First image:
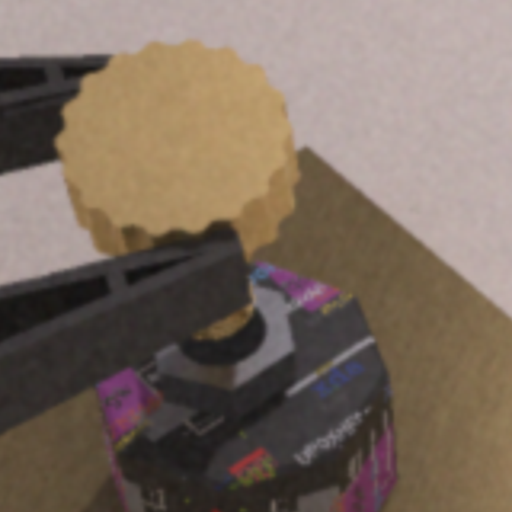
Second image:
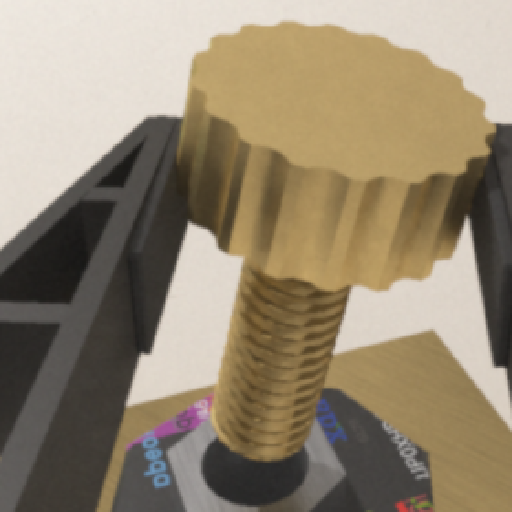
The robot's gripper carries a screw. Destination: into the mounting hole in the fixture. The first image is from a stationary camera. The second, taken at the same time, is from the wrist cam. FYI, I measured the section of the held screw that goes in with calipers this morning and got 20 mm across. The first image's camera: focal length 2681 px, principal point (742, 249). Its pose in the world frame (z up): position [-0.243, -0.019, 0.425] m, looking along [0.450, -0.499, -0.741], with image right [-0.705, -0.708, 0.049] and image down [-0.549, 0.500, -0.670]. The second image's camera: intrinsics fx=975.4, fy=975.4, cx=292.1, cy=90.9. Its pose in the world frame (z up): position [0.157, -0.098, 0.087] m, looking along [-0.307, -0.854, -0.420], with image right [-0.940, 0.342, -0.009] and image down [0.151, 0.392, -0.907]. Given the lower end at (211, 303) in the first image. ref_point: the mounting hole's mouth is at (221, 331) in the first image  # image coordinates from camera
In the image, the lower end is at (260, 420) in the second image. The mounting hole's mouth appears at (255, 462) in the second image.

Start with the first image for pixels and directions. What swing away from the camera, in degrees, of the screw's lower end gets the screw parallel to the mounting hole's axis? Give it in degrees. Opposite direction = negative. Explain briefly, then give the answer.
If it were straight, the screw would be seen about 41° from end-on
It's seen about 29° from end-on
Its rear end leans 41 - 29 = 12° towards the camera, so its lower end points away from the camera
Answer: -12

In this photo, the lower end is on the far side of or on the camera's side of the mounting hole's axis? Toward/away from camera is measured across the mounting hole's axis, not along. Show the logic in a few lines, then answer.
The first image: lower end at (211, 303), mounting hole at (221, 331)
The second image: lower end at (260, 420), mounting hole at (255, 462)
Let g be the gap along the axis, d the offset away from the first image's camera, and s the offset to the right in the first image
s ≈ -1.2 mm
In the first image it looks 6.8 mm out along the axis: 0.65 g + 0.76 d = 6.8
In the second image it looks 1.2 mm across the axis (right is positive): -0.97 d + 0.25 s = 1.2
Solving: g = 12.3 mm, d = -1.5 mm
Answer: camera's side

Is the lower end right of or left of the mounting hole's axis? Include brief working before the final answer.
Lower end at (211, 303), mounting hole at (221, 331)
Gap along the axis ≈ 12.2 mm
Pushed straight in, it lands at (216, 337)
Its miss has a component of 5.1 px left
Scale that way ≈ 4.35 px/mm
Offset = 5.1 / 4.35 = 1.2 mm
Answer: left

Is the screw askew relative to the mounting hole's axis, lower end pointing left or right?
right
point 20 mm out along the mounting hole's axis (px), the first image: (212, 275)
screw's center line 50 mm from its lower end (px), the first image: (187, 192)
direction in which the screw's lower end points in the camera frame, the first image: [-0.07, 0.49, 0.87]
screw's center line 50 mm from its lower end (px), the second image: (313, 211)
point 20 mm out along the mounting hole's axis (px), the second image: (252, 383)
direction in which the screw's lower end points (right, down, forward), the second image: [-0.19, 0.86, 0.48]
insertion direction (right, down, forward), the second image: [0.01, 0.91, 0.42]
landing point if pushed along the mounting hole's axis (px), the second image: (261, 468)
